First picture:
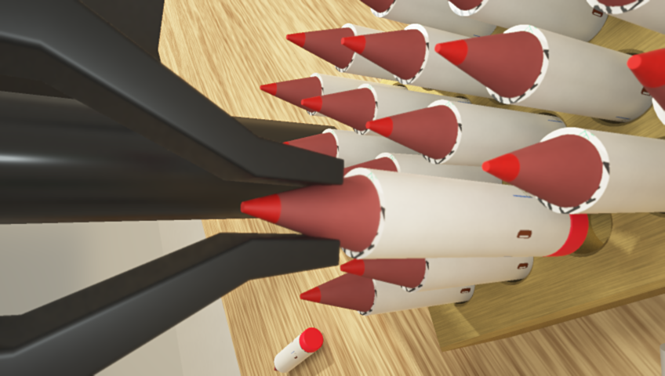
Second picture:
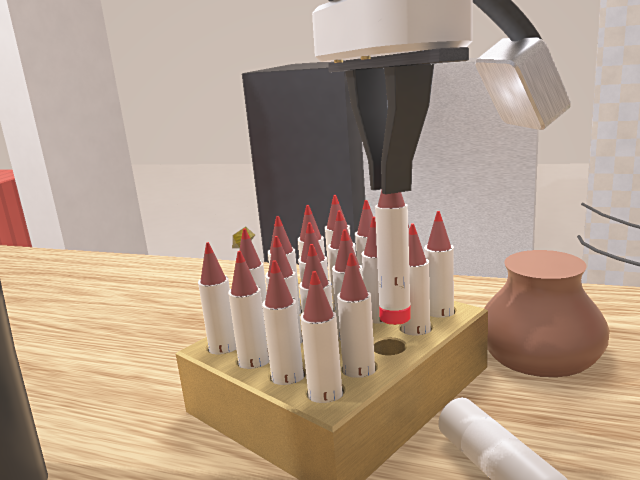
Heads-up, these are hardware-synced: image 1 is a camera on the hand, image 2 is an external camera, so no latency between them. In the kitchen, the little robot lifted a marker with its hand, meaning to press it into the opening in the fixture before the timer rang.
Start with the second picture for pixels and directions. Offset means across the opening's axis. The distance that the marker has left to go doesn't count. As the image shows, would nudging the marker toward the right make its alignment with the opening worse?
Yes
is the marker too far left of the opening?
no
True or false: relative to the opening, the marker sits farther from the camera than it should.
True
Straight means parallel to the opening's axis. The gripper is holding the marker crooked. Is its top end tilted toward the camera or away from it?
away
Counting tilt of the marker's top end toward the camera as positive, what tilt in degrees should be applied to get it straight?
3.8°
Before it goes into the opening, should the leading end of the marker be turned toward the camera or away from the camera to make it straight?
away
